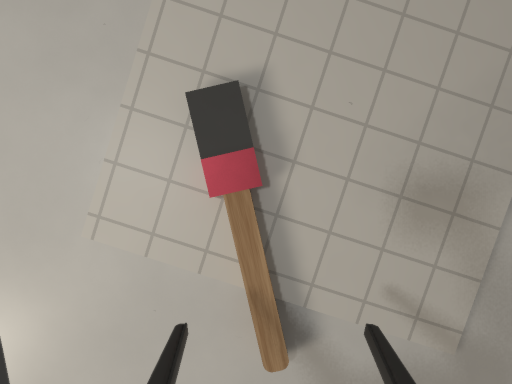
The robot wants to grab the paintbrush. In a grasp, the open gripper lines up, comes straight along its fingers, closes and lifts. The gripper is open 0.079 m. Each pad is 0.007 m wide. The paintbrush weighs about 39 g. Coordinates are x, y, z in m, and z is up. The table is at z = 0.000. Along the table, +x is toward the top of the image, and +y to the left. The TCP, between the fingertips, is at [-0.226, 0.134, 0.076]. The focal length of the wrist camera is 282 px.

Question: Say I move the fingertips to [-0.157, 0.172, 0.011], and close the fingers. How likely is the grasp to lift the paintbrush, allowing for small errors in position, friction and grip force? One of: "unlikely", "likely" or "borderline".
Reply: borderline

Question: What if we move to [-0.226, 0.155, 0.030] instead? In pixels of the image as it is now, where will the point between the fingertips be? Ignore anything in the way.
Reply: [236, 288]

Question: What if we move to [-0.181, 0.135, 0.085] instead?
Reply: [276, 232]

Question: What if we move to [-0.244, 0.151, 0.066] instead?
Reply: [239, 353]

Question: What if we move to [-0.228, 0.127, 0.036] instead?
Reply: [283, 295]
